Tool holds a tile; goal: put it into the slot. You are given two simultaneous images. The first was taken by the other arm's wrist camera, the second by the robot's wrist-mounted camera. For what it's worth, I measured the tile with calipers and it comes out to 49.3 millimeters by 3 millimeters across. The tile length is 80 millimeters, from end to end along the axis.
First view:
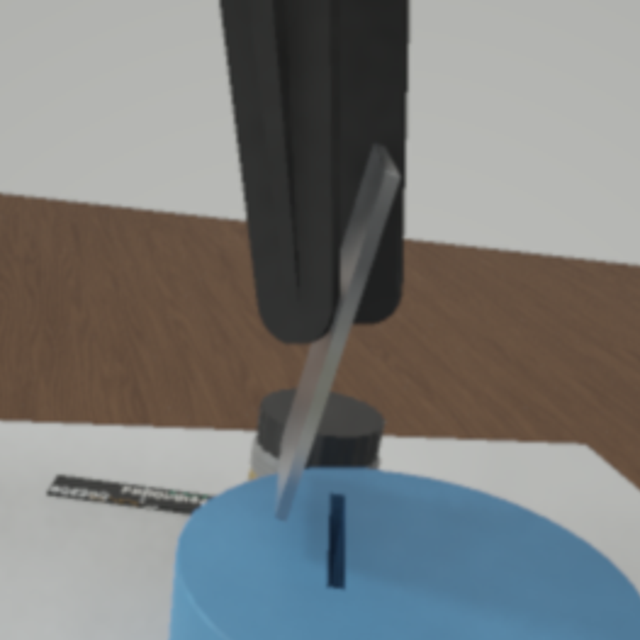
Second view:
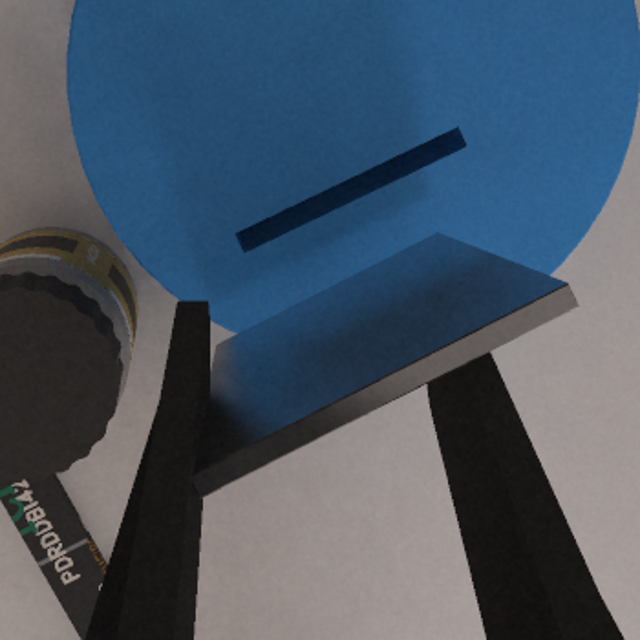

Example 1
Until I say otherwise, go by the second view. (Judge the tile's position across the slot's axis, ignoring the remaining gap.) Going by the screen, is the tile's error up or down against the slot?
The error is down on the screen.
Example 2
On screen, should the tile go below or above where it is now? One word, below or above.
above
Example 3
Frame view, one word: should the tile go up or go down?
up
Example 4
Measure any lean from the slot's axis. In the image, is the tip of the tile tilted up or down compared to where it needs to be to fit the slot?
down
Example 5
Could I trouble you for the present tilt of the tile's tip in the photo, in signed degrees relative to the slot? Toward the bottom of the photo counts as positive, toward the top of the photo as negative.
+7.9°
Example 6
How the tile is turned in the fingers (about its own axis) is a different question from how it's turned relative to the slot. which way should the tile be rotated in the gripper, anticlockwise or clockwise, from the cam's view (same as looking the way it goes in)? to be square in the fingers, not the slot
clockwise
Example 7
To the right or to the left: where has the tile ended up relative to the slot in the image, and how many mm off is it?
To the left, 5.3 mm
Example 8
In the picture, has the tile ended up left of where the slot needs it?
Yes
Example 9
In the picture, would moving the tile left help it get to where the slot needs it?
No
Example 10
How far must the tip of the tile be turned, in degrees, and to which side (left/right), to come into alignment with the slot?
3.8 degrees, left
